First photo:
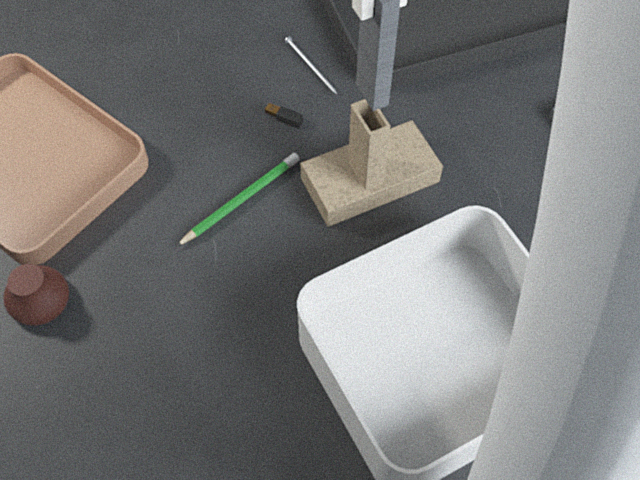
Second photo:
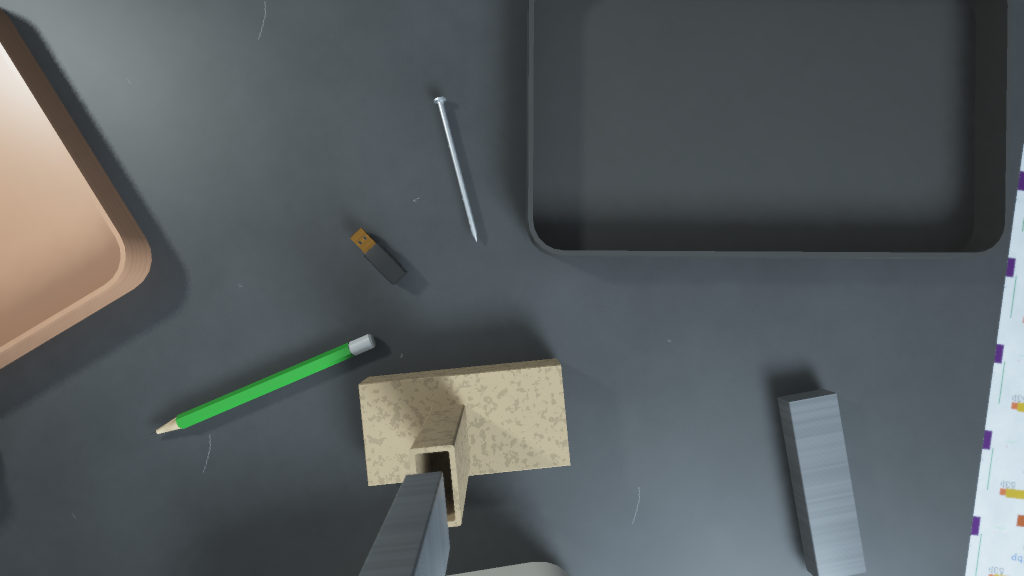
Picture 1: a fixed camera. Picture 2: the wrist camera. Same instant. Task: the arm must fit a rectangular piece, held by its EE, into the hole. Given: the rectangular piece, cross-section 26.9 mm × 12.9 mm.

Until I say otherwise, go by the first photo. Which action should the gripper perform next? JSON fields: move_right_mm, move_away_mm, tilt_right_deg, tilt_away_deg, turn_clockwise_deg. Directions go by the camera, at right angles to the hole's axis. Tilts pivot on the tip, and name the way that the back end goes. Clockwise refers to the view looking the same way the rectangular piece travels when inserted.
{"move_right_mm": 0.0, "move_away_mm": -0.1, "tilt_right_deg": 0, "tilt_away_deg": 0, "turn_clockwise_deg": 0}
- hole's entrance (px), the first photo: (370, 115)
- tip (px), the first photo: (372, 94)
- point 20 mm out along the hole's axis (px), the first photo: (372, 98)
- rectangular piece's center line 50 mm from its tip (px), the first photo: (376, 44)
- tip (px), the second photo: (427, 512)
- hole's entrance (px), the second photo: (435, 487)
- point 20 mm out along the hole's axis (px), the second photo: (428, 508)
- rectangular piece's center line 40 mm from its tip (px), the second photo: (409, 571)
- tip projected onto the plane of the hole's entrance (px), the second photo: (435, 487)
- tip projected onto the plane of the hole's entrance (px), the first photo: (370, 115)
